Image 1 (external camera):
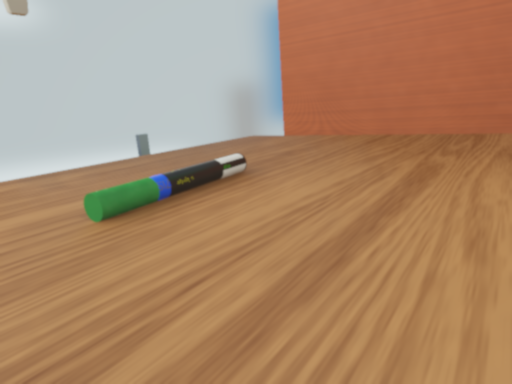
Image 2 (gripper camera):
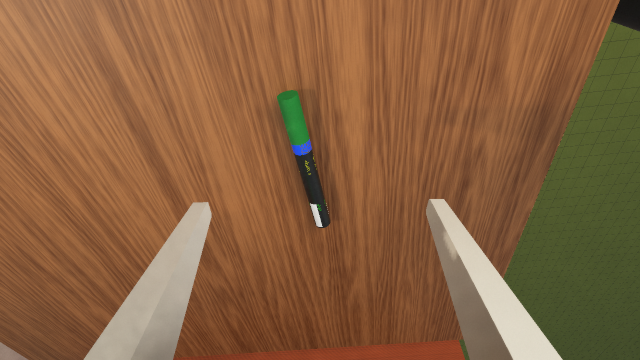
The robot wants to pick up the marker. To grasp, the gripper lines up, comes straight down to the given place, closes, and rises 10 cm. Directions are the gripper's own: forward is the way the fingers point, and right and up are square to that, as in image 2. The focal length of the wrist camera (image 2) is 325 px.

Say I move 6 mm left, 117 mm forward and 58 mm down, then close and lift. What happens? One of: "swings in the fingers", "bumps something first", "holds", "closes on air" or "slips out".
holds

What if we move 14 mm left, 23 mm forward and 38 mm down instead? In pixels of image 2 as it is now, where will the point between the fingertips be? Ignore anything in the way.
(297, 225)

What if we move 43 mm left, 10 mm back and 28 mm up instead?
(215, 176)

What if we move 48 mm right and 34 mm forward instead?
(401, 164)

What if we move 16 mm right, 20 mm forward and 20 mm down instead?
(346, 206)
